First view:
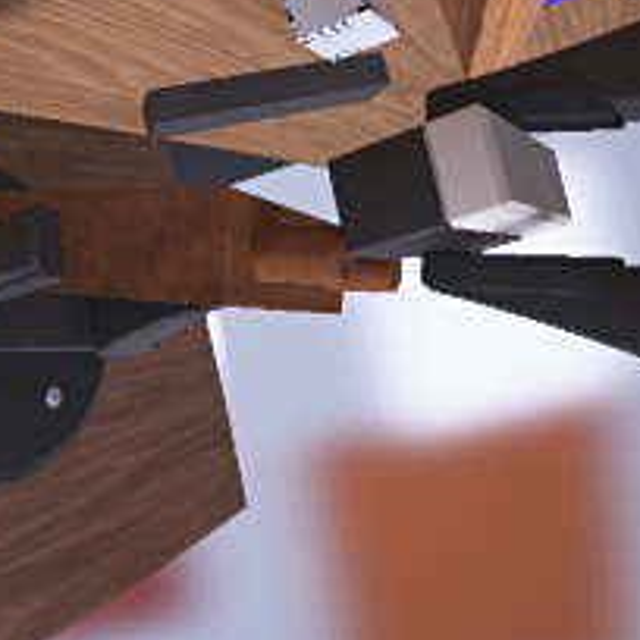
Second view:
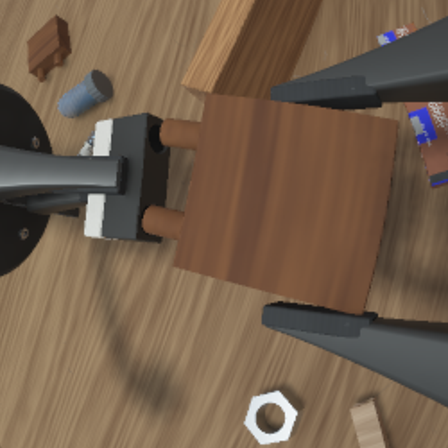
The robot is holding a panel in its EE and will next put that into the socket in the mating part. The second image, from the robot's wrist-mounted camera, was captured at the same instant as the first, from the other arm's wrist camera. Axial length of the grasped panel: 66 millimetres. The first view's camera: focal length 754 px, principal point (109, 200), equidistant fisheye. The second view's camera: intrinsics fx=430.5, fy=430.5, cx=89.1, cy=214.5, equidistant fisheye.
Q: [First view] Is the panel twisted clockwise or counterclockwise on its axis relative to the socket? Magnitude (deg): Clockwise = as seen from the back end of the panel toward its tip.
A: Counterclockwise, 3 degrees
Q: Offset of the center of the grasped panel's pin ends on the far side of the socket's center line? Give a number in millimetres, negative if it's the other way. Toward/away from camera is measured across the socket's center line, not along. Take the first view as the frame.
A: -1.4
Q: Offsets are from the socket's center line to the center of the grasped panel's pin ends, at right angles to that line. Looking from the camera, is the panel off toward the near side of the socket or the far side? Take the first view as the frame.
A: Near side
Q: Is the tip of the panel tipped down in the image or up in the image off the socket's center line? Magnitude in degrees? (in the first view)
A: Down, 16 degrees
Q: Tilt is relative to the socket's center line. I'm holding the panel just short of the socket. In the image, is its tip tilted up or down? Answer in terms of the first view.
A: Down
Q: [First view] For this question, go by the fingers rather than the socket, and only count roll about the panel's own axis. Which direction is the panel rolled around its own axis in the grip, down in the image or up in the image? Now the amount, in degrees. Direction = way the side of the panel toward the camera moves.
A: Up, 1 degree
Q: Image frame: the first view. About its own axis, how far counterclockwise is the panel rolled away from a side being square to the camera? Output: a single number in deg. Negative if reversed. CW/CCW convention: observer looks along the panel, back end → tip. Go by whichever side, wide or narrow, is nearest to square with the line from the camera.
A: +4
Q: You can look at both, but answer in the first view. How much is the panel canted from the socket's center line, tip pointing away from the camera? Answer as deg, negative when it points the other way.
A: +6
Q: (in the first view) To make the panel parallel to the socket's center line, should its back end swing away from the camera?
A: Yes
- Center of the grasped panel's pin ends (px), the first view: (374, 263)
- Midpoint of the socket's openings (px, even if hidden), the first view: (397, 216)
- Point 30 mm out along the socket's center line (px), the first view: (249, 262)
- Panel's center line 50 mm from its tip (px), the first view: (125, 254)
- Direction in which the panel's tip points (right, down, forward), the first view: [0.78, -0.01, -0.62]
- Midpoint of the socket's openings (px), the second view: (155, 178)
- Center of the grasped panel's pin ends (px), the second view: (156, 175)
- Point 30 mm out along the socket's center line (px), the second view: (239, 174)
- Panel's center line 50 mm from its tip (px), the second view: (325, 207)
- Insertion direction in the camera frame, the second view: [-0.68, -0.02, 0.73]
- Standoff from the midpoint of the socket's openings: 5.4 mm
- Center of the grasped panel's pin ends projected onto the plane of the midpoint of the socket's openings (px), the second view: (143, 175)
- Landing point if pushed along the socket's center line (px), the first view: (404, 254)
